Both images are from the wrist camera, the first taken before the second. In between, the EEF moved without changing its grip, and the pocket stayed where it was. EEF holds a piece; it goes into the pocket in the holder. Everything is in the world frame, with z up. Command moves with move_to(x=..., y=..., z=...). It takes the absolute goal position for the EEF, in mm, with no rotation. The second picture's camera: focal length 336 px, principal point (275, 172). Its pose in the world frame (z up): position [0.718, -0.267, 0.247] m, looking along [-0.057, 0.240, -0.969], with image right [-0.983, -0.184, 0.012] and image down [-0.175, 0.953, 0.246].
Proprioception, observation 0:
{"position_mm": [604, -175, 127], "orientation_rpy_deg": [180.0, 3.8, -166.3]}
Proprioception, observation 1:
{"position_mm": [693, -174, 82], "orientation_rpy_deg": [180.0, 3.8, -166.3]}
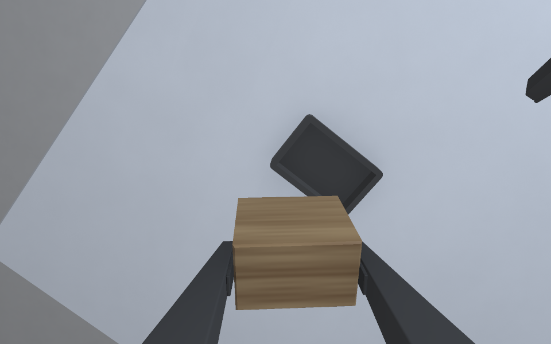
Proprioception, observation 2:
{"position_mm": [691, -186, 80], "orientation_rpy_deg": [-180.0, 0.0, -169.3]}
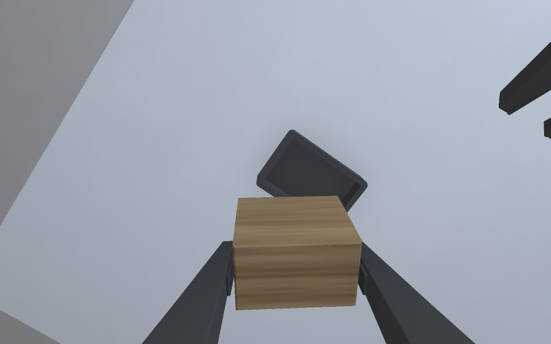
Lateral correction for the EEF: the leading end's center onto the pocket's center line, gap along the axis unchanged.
move_to(x=674, y=-201, z=80)

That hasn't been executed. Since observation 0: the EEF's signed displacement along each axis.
[87, -11, -47]

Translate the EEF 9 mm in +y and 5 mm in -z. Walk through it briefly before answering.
Now at [691, -186, 80]
Move by [0, 9, -5]
x: 691 + 0 = 691
y: -186 + 9 = -177
z: 80 - 5 = 75
Answer: move_to(x=691, y=-177, z=75)
